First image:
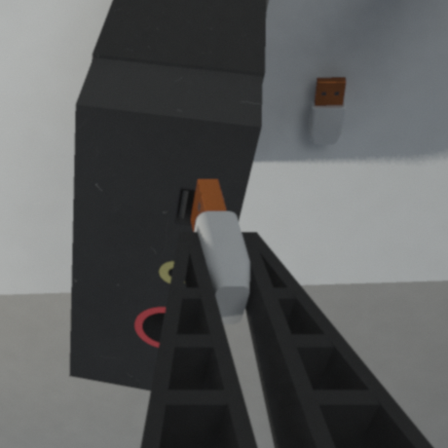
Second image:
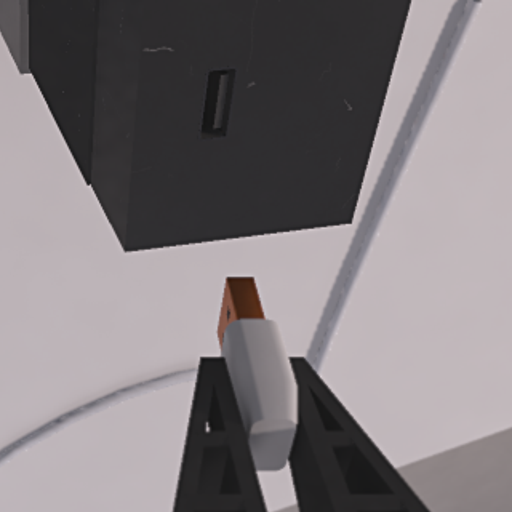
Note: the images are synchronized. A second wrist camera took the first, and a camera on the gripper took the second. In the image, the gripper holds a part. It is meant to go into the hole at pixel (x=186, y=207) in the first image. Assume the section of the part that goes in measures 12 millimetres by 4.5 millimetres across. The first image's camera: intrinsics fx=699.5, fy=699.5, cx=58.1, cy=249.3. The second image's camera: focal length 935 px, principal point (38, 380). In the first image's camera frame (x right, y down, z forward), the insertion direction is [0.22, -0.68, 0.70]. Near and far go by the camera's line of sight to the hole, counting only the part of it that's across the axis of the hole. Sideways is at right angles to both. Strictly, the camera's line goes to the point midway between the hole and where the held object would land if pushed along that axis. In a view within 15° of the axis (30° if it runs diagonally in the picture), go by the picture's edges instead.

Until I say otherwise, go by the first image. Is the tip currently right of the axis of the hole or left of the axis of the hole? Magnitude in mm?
3.9 mm right
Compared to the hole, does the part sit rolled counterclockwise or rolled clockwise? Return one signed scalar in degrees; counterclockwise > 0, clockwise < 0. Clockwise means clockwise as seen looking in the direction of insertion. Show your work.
Across its tip, its midline runs from (193, 199) to (214, 199)
Matched to the hole, that would run from (193, 199) to (214, 199)
So it's rolled about 0°
Final answer: 0
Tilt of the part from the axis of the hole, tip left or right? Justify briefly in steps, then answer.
Tip at (204, 199)
30 mm back along its center line: (227, 298)
If it were straight, that would be at (193, 297)
The difference has a component of 34.6 px right
At about 5.33 px/mm, that's 34.6 / 5.33 = 6.5 mm
Its back end leans asin(6.5 / 30) = 13° that way, so its tip points left
Final answer: Left
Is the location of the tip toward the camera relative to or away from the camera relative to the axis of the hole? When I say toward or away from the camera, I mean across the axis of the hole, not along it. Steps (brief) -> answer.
The first image: tip at (204, 199), hole at (186, 207)
The second image: tip at (234, 304), hole at (217, 104)
Let g be the gap along the axis, d the offset away from the first image's camera, and s the offset to the right in the first image
s ≈ 3.9 mm
In the first image it looks -2.1 mm out along the axis: 0.64 g + 0.77 d - 0.01 s = -2.1
In the second image it looks 26.9 mm out along the axis: 0.57 g - 0.65 d - 0.51 s = 26.9
Solving: g = 24.5 mm, d = -23.0 mm
Final answer: Toward
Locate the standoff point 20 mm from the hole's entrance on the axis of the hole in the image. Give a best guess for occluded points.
(179, 257)
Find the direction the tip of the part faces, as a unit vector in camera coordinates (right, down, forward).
[0.00, -0.68, 0.73]
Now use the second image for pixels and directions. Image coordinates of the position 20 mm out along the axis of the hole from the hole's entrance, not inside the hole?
(263, 163)
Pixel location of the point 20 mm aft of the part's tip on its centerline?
(255, 388)
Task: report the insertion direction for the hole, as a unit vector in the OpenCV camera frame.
[-0.22, -0.66, 0.72]
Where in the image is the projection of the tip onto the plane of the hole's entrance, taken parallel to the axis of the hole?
(185, 224)
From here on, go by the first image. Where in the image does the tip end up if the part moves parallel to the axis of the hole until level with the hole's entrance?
(210, 137)
